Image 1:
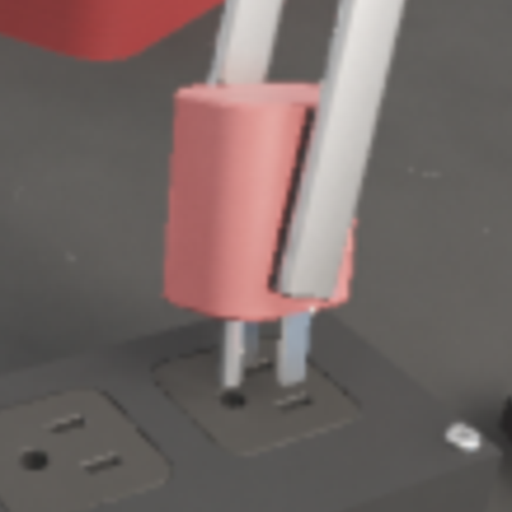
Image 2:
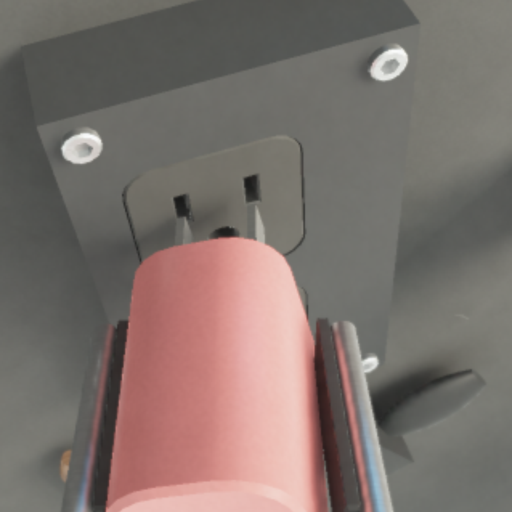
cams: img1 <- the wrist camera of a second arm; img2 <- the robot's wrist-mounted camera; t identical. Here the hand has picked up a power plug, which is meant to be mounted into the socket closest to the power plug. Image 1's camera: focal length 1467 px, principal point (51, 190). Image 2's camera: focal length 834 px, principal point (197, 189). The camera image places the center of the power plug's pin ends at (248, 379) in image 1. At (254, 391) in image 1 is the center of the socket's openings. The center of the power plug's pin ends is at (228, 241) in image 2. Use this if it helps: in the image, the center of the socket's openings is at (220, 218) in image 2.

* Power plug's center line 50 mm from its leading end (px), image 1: (268, 131)
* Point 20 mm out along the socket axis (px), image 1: (269, 308)
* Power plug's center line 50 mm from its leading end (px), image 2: (225, 505)
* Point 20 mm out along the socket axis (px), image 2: (253, 307)
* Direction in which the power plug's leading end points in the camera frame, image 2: [0.04, -0.67, 0.74]
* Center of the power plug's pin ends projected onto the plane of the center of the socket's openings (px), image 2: (222, 225)
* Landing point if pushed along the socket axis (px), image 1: (245, 394)
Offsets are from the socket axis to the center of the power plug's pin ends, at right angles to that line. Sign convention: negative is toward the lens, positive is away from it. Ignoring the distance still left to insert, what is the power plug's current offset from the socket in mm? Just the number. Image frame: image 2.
2.3
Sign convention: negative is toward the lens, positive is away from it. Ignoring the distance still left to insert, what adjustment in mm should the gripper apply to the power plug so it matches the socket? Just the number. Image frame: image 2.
-2.3
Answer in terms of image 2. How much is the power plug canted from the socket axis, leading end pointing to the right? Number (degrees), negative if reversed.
15
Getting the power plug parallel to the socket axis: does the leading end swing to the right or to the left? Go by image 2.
Left
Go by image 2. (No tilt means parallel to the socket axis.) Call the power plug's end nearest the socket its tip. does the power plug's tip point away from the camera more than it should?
yes
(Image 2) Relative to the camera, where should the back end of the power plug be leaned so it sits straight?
Away from the camera
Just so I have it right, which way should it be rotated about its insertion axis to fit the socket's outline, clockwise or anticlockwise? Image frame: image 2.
Clockwise
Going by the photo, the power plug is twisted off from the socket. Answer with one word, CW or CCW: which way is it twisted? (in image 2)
CCW
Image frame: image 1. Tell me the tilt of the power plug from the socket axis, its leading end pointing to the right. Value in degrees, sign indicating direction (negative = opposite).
5
